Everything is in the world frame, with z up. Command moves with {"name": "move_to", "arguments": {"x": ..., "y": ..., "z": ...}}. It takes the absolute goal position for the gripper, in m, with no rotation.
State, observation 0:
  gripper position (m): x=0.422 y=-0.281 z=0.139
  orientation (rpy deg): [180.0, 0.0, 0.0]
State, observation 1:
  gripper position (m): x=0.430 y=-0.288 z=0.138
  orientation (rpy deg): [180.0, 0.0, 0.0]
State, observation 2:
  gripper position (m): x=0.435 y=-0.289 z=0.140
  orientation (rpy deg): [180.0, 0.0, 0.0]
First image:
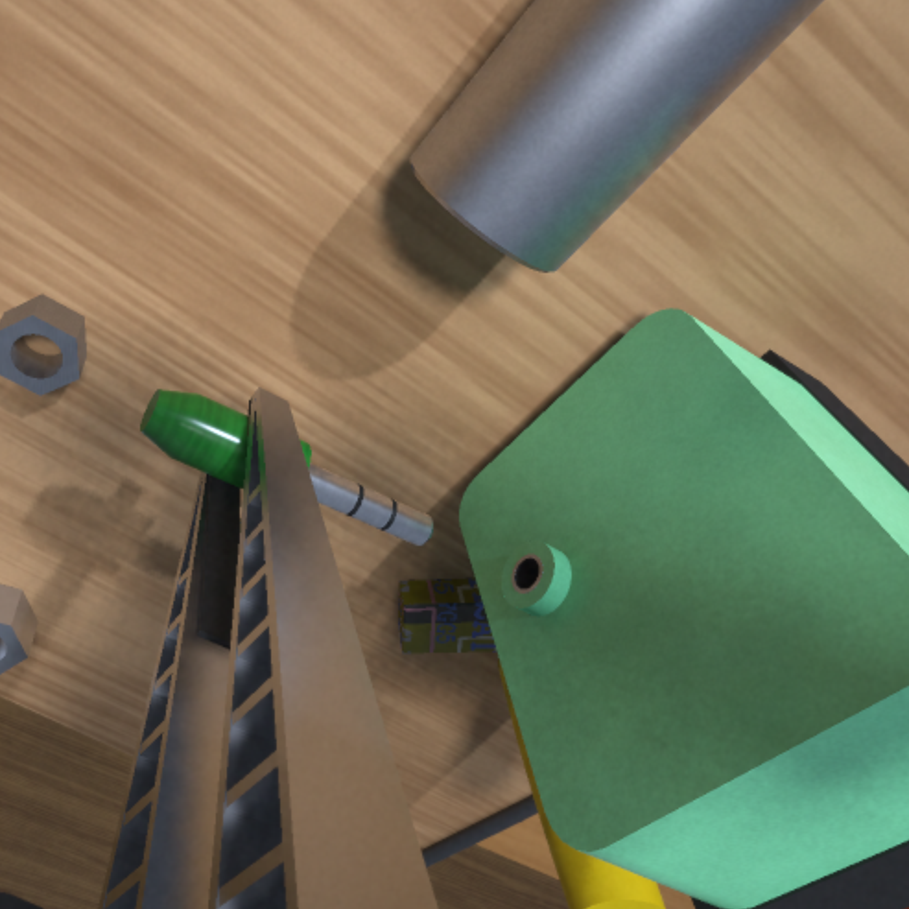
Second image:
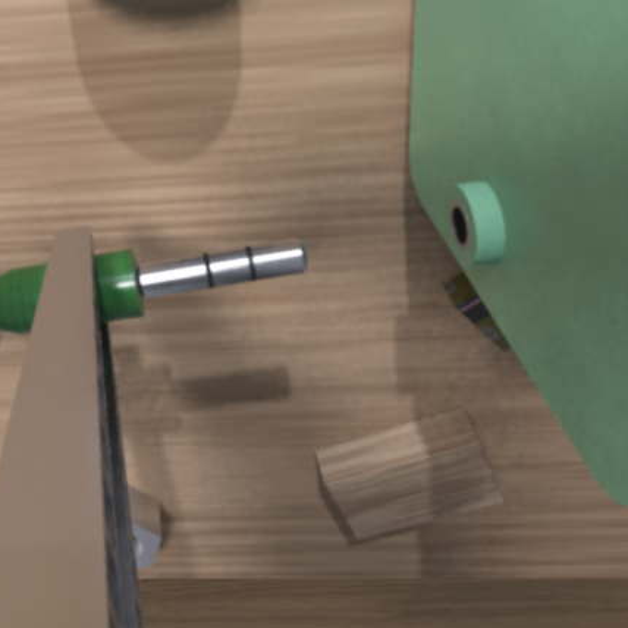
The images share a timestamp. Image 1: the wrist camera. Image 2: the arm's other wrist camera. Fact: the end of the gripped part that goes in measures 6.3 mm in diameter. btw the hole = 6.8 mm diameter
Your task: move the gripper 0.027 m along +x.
{"name": "move_to", "arguments": {"x": 0.462, "y": -0.289, "z": 0.140}}
